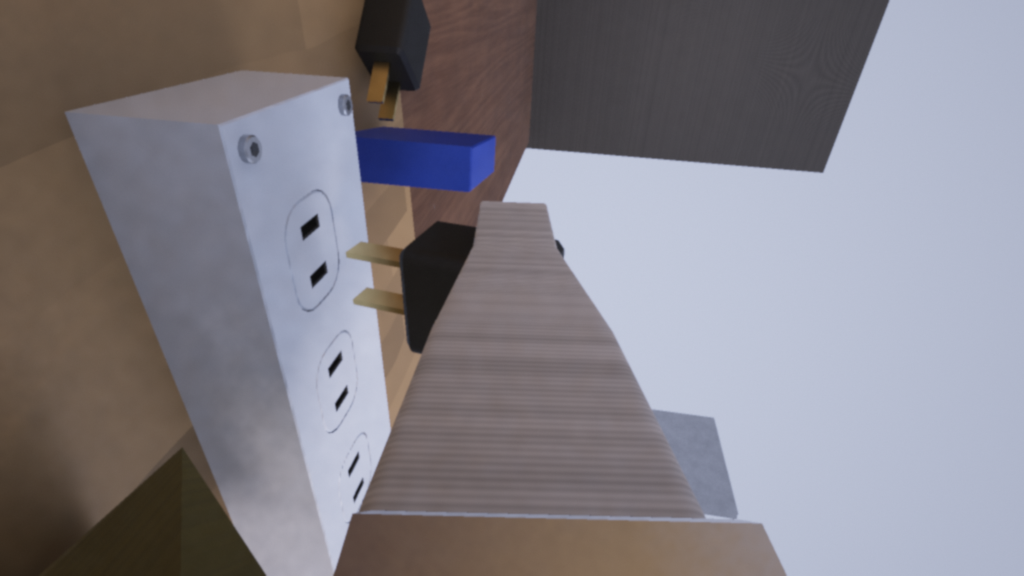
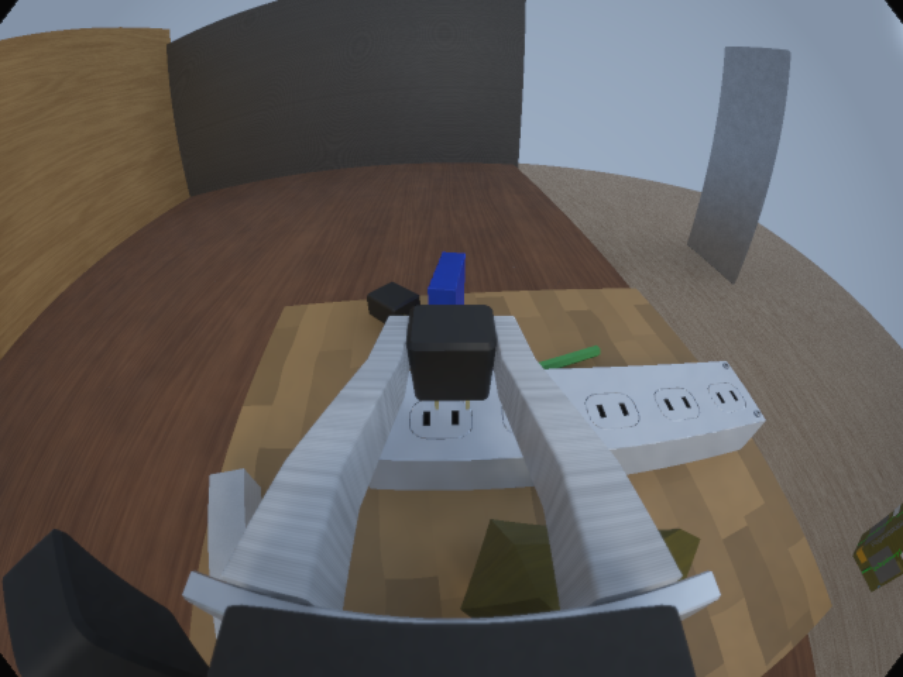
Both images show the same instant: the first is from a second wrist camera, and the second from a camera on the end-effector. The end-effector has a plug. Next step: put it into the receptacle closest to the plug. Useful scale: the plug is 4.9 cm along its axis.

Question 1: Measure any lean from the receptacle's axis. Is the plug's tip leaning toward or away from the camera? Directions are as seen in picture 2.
It's leaning away from the camera.
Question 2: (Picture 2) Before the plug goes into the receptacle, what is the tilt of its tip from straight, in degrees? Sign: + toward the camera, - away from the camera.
-9°
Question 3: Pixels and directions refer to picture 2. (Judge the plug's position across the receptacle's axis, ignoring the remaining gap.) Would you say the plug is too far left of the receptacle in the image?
No
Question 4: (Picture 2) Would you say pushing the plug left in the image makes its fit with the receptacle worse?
No
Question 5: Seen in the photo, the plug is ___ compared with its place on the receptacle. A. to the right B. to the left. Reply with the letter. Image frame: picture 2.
A
